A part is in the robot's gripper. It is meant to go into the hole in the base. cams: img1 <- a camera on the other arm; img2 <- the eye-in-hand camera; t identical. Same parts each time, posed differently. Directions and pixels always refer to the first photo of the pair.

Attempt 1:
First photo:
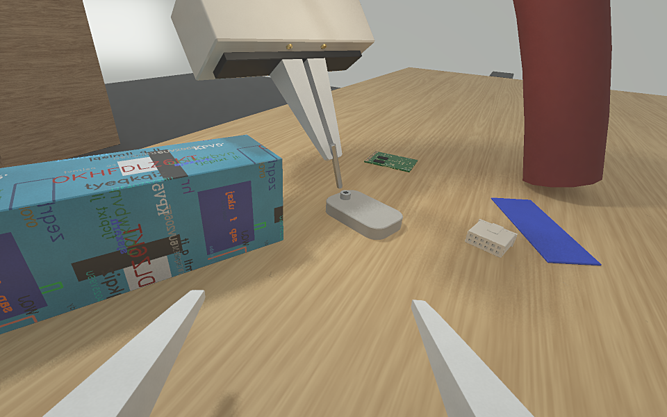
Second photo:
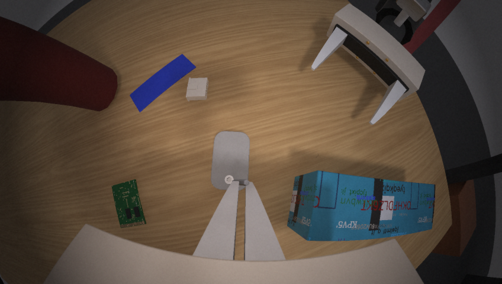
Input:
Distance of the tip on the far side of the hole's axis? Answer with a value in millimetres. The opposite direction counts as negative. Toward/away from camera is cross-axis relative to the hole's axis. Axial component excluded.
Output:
-2.3
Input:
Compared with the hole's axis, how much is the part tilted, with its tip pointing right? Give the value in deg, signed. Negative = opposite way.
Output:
12
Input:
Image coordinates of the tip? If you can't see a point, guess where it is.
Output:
(339, 187)

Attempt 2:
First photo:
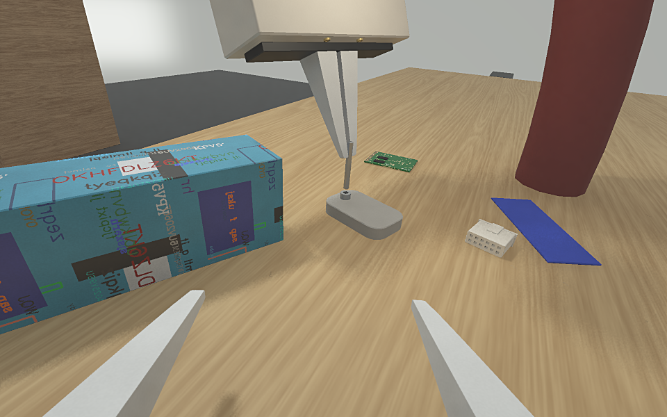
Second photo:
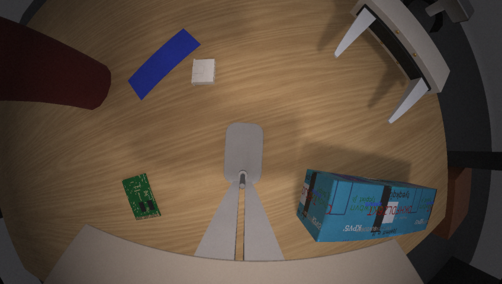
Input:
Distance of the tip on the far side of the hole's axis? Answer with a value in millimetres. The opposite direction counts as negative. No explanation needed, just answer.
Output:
0.0
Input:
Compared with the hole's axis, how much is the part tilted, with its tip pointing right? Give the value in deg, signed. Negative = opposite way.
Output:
0
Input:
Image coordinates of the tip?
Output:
(346, 188)

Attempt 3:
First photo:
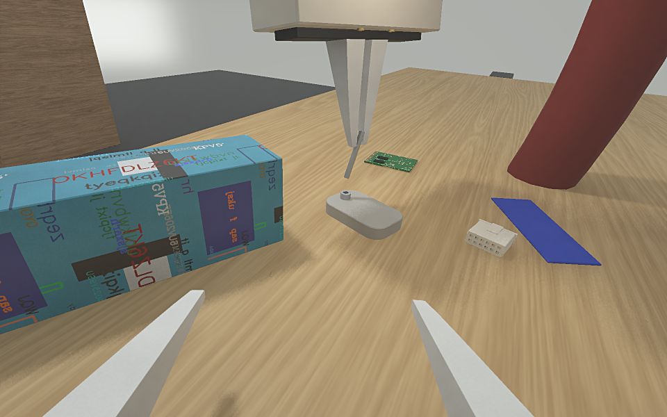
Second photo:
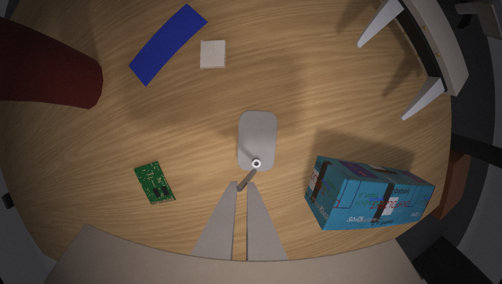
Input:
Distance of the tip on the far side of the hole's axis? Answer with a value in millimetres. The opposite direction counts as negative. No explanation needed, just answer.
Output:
3.5
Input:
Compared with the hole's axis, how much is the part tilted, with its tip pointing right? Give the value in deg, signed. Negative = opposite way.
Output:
-13
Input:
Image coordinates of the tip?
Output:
(346, 177)

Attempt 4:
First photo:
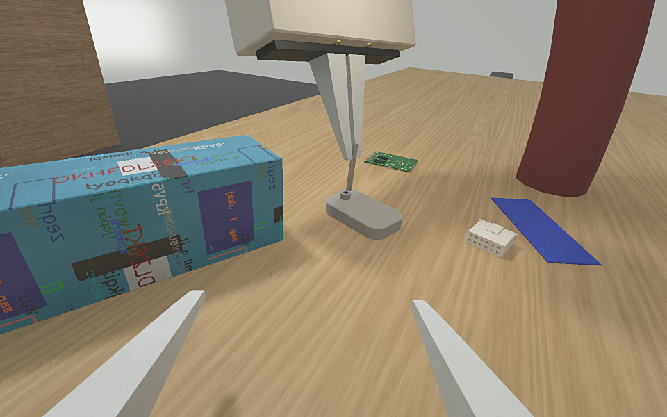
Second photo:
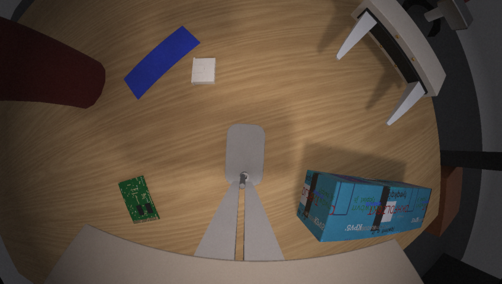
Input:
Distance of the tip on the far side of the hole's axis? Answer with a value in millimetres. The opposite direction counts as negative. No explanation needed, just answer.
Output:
0.6
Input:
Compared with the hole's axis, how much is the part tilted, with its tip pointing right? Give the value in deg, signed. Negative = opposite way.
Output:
-2
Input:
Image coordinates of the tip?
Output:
(348, 190)
